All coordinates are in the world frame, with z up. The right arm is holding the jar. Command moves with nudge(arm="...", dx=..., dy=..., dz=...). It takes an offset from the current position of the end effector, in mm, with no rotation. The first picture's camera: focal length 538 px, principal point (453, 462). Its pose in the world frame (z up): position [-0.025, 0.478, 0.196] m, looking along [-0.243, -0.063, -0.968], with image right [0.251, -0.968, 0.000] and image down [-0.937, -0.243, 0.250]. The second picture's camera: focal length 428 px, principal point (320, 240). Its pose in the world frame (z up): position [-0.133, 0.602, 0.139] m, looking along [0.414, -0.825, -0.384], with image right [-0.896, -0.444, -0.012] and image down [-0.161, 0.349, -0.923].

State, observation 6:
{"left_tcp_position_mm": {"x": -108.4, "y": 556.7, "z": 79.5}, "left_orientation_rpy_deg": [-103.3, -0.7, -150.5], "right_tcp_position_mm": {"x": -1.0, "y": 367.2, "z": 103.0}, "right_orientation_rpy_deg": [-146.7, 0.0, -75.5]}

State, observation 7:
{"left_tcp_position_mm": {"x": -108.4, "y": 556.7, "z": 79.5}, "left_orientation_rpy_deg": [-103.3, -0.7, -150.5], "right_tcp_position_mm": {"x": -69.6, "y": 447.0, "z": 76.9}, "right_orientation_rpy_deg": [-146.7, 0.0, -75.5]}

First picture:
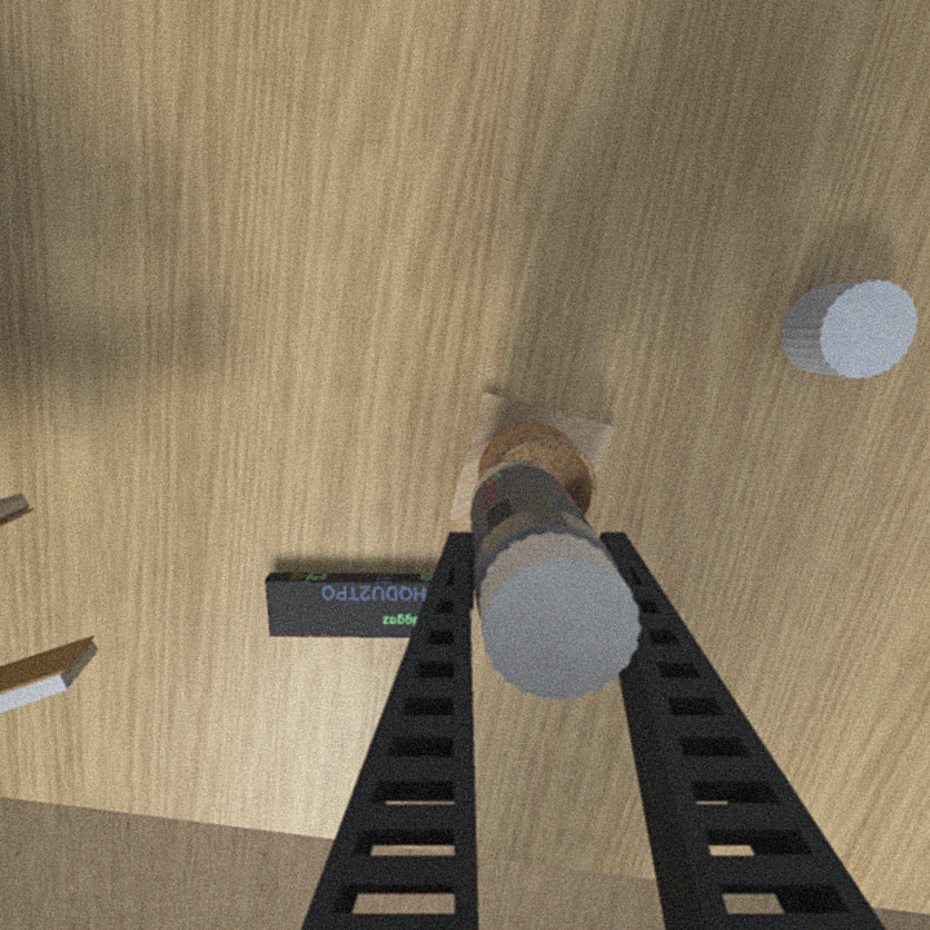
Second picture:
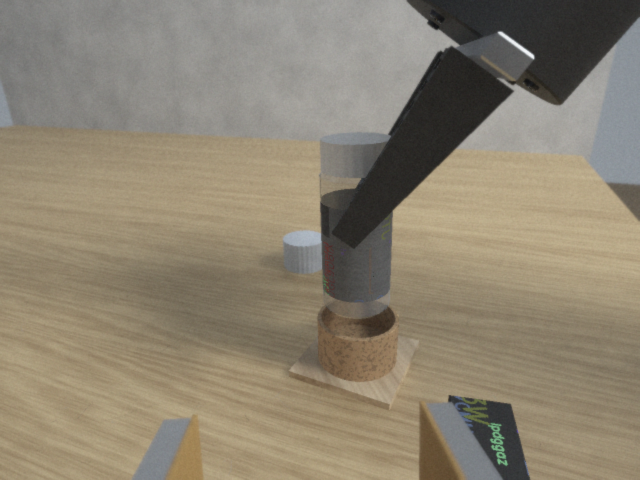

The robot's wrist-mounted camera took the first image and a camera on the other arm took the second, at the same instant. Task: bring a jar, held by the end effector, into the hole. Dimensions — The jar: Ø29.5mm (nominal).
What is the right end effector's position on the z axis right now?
76.9

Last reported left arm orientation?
[-103.3, -0.7, -150.5]

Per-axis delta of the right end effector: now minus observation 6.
{"x": -68.6, "y": 79.8, "z": -26.1}

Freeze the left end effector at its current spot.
nudge(arm="left", dx=0.0, dy=0.0, dz=0.0)

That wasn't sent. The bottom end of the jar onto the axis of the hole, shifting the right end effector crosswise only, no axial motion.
nudge(arm="right", dx=2.2, dy=-8.3, dz=0.0)
